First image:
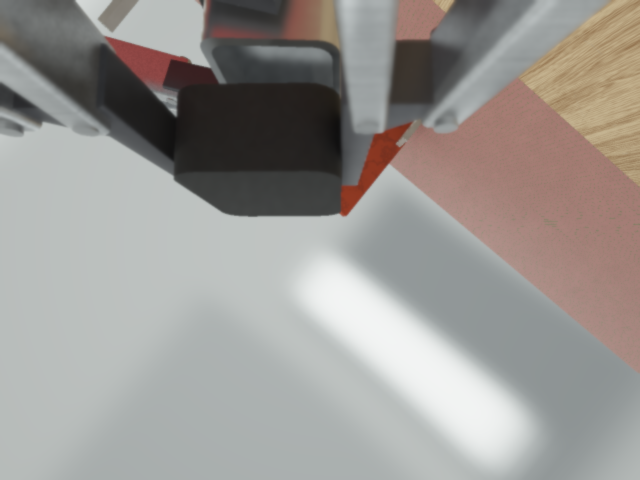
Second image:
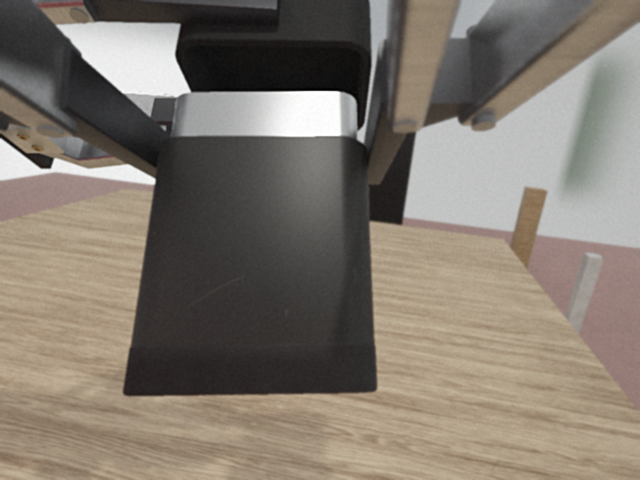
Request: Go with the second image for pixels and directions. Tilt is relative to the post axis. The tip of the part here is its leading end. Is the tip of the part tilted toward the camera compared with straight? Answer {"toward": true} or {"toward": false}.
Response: {"toward": true}
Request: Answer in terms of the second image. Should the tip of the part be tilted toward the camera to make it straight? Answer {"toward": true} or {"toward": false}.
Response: {"toward": false}
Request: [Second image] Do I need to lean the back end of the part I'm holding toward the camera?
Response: Yes.
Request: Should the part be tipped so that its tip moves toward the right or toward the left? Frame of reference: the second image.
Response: Its tip should move toward the right.
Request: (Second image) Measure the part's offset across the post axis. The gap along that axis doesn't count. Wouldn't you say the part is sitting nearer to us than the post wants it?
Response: Yes
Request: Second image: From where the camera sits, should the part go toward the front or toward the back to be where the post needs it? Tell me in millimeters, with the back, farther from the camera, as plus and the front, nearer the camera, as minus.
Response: +2.8 mm
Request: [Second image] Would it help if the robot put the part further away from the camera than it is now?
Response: Yes
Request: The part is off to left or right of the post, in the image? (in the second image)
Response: Right
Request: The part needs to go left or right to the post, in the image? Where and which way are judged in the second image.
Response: Left
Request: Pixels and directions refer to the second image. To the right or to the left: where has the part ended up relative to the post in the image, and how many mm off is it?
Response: To the right, 1.6 mm
